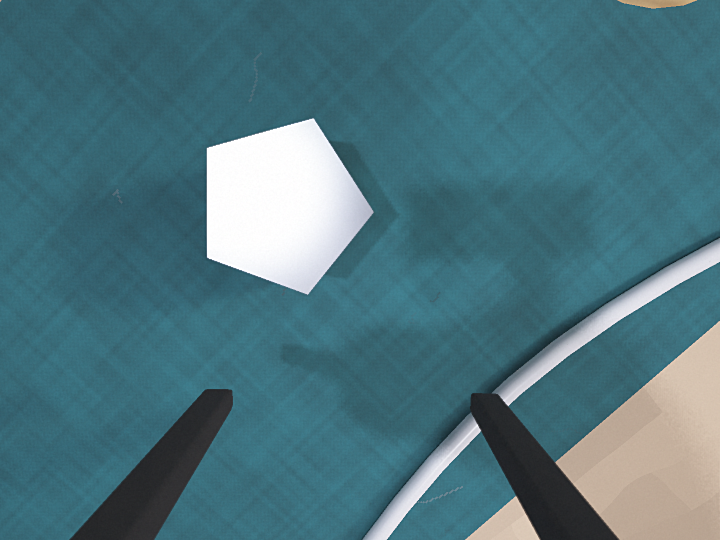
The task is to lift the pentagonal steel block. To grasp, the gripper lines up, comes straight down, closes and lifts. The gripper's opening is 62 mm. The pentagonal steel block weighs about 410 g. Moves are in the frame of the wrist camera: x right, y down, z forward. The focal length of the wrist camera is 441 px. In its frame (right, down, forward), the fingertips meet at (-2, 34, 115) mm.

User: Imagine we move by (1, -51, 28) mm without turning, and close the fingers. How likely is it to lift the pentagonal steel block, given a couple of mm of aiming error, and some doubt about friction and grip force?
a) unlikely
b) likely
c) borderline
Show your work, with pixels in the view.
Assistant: Open fingertips: (261, 216) and (453, 220)
Their height above the table: 11 mm
Way in: a finger hits the pentagonal steel block at (222, 209).
Answer: a

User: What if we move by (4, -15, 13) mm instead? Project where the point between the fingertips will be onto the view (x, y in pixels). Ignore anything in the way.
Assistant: (367, 335)

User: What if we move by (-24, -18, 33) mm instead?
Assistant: (282, 316)

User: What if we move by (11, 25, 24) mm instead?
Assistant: (386, 457)

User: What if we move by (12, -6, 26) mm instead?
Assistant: (391, 355)

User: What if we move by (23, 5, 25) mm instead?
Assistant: (426, 391)
